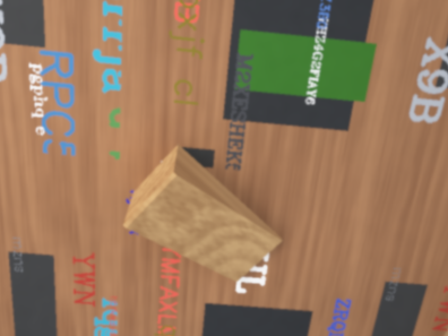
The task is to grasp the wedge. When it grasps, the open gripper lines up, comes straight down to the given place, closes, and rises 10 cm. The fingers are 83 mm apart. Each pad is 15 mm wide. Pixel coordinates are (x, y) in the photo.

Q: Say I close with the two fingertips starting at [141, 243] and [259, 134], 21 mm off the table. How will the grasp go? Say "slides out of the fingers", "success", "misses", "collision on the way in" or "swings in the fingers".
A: success
